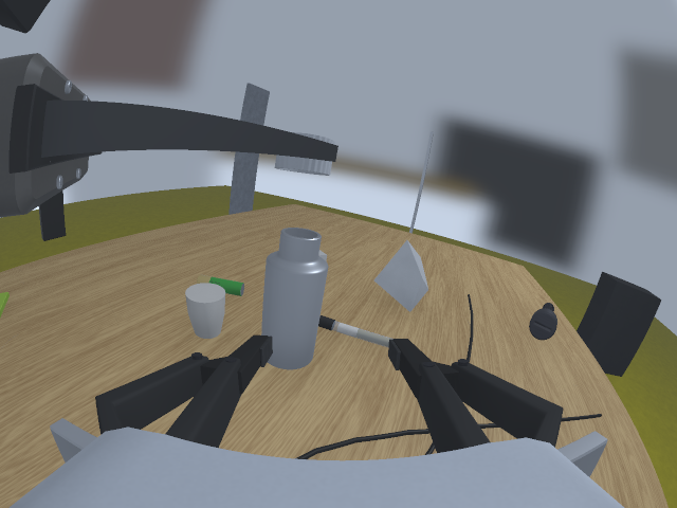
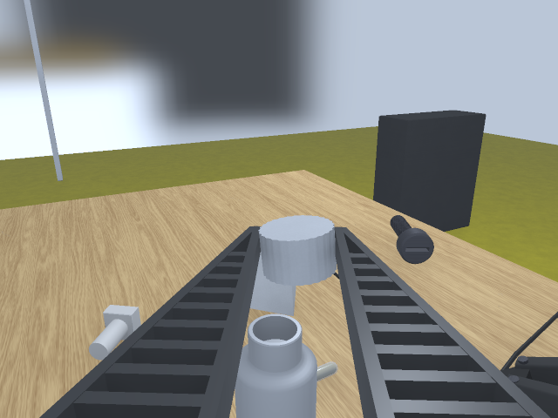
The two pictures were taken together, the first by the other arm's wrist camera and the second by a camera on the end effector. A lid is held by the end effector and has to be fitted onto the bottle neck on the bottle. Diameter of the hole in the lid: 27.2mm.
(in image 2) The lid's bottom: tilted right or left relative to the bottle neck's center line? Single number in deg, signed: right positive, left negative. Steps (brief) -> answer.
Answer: Bottom at [299, 268]
10 mm back along its center line: [297, 246]
If it were straight, that would be at [300, 247]
The difference has a component of 2.1 px left
At about 2.43 px/mm, that's 2.1 / 2.43 = 0.9 mm
Its top leans asin(0.9 / 10) = 5° that way, so its bottom points right
Final answer: +5

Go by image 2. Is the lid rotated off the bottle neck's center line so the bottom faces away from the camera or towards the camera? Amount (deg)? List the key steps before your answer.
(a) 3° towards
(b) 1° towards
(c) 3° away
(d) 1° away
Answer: Bottom at [299, 268]
10 mm back along its center line: [297, 246]
If it were straight, that would be at [300, 247]
The difference has a component of 0.5 px away from the camera
At about 1.01 px/mm, that's 0.5 / 1.01 = 0.5 mm
Its top leans asin(0.5 / 10) = 3° that way, so its bottom points towards the camera
Final answer: a

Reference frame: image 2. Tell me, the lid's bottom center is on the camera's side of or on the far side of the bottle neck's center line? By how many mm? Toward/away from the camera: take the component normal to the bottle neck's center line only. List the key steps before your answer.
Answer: Image 2: bottom at [299, 268], bottle neck at [274, 328]
Image 1: bottom at [302, 171], bottle neck at [301, 232]
Let g be the gap along the axis, d the offset away from image 2's camera, and s the offset to the right in image 2
s ≈ 11.2 mm
In image 2 it looks 24.0 mm out along the axis: 0.82 g + 0.58 d - 0.02 s = 24.0
In image 1 it looks -4.5 mm across the axis (right is positive): 0.81 d + 0.58 s = -4.5
Solving: g = 39.1 mm, d = -13.6 mm
Final answer: Camera's side, 13.6 mm

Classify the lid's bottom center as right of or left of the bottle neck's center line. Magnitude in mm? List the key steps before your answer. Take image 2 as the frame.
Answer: Bottom at [299, 268], bottle neck at [274, 328]
Gap along the axis ≈ 39.2 mm
Pushed straight on, it lands at [299, 346]
Its miss has a component of 24.1 px right
Scale that way ≈ 2.15 px/mm
Offset = 24.1 / 2.15 = 11.2 mm
Final answer: Right, 11.2 mm

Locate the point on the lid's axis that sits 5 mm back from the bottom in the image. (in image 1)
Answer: [303, 162]

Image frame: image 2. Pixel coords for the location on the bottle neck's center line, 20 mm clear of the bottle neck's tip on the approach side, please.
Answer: [274, 292]

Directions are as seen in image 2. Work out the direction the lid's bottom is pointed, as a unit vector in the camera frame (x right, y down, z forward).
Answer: [0.09, 0.95, 0.29]

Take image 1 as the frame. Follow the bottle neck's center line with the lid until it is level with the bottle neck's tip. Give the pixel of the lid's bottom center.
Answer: [292, 239]
